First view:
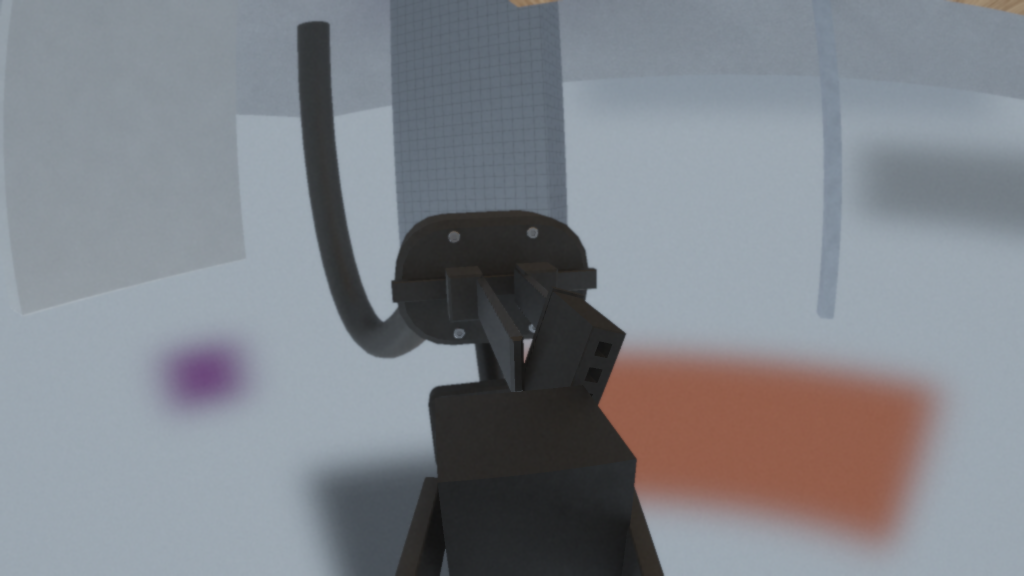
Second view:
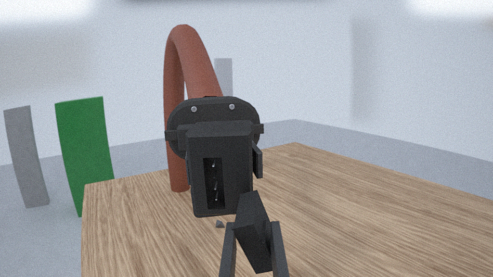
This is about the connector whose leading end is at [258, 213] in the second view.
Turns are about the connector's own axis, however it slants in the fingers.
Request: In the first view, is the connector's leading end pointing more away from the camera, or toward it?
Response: toward

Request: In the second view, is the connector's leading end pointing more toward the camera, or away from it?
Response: away

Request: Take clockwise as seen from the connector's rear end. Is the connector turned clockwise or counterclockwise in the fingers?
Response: counterclockwise

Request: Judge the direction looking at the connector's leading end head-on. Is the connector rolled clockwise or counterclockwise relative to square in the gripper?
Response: clockwise

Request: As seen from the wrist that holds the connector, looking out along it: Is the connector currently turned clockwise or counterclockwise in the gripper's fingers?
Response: counterclockwise
